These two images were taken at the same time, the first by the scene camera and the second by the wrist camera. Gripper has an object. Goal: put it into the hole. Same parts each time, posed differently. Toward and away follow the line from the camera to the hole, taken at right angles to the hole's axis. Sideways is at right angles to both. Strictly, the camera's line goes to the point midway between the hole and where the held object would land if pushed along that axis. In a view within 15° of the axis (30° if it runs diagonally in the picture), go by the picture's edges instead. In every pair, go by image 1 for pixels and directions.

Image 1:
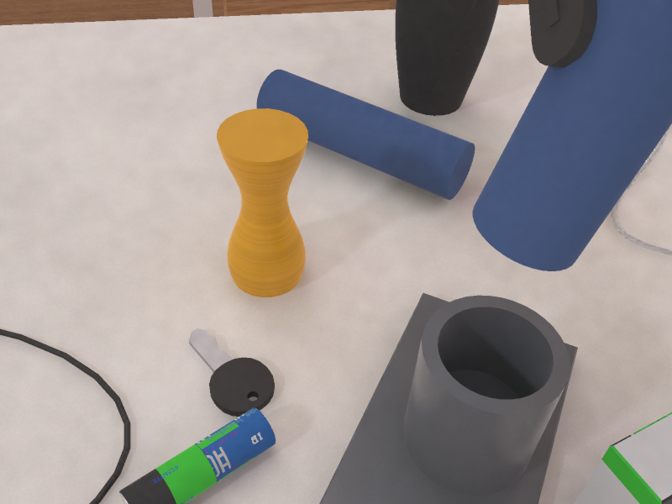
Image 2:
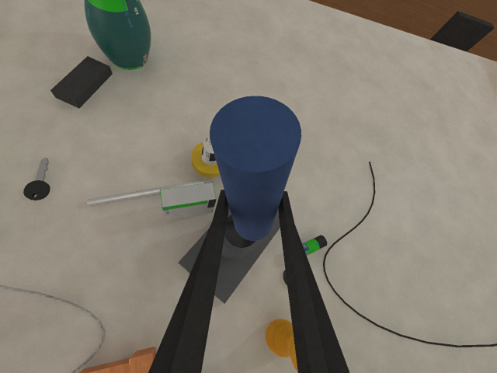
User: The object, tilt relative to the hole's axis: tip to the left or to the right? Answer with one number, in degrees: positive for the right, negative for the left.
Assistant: -11

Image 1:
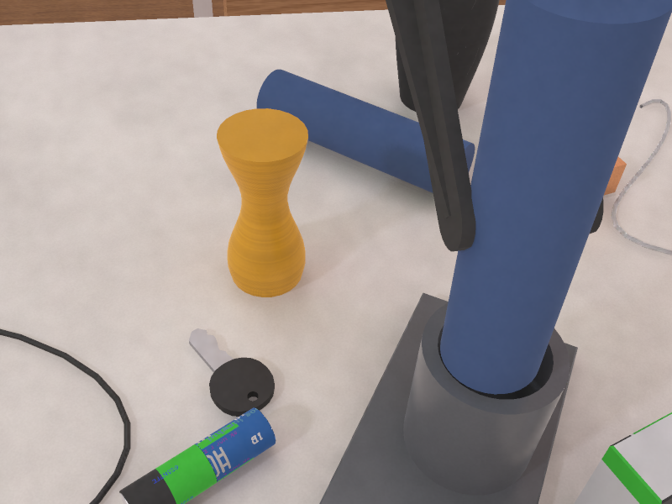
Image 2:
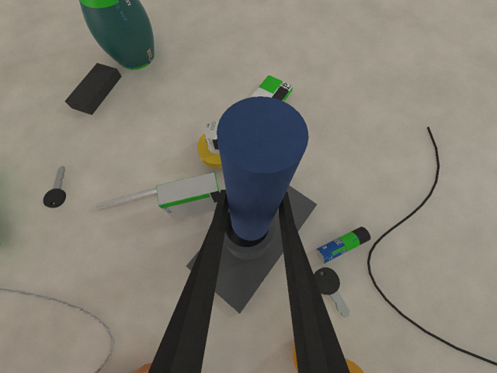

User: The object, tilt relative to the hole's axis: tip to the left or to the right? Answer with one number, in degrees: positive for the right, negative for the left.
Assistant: +2

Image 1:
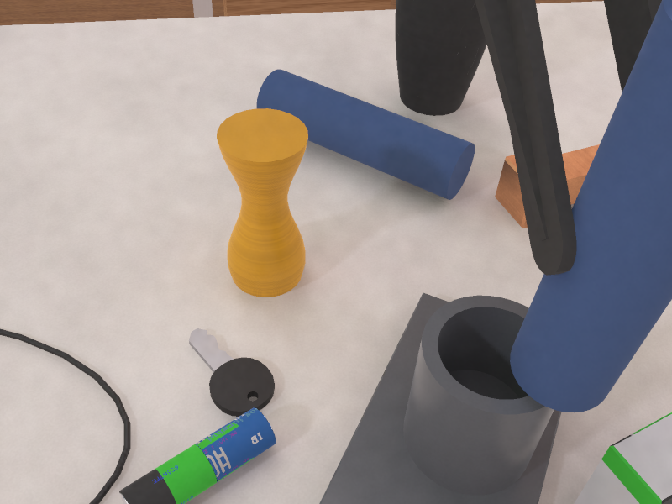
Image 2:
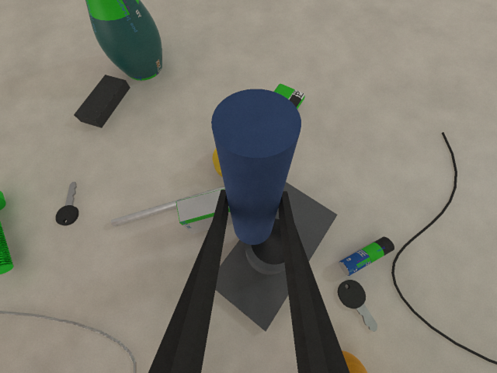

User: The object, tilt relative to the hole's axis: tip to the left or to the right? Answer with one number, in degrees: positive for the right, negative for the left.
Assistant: -2

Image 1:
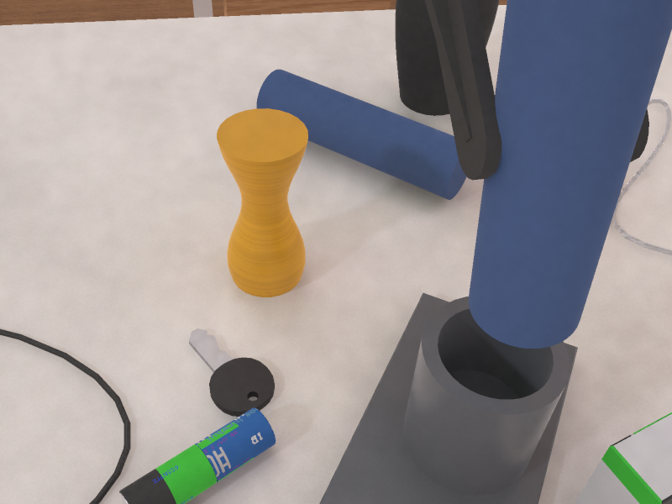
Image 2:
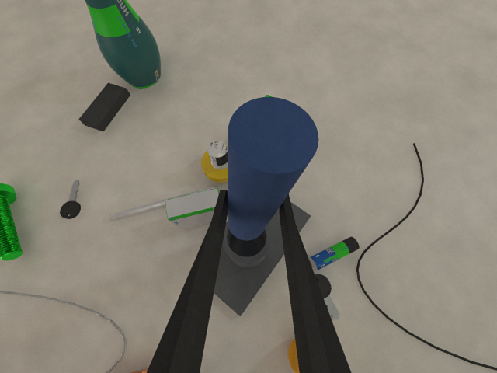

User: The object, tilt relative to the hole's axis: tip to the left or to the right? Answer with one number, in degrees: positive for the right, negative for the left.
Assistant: +5

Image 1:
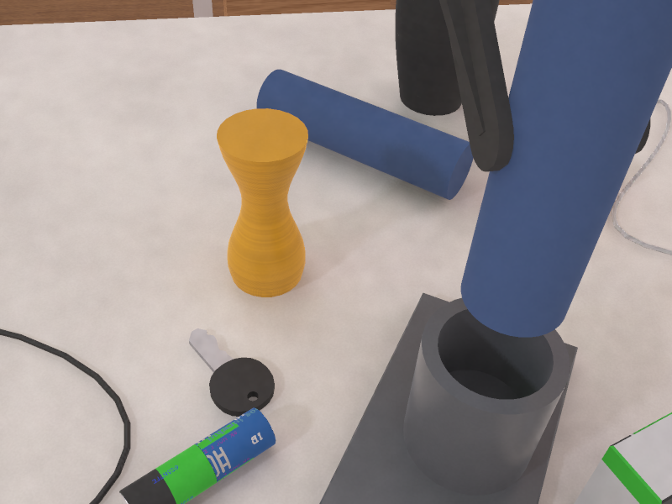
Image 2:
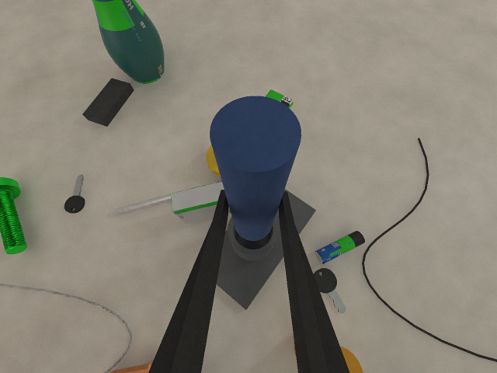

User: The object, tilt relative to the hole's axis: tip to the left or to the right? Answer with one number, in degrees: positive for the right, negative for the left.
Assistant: 0

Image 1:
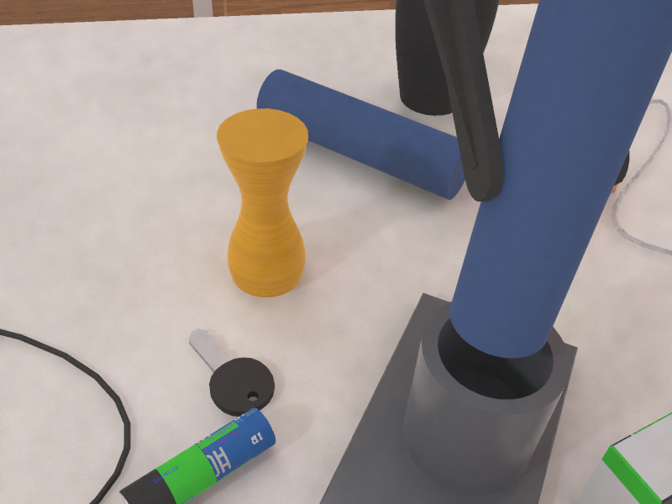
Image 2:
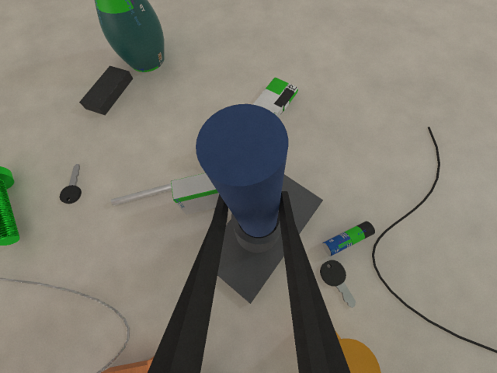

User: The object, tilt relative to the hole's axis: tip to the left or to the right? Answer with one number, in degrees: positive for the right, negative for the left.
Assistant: -1
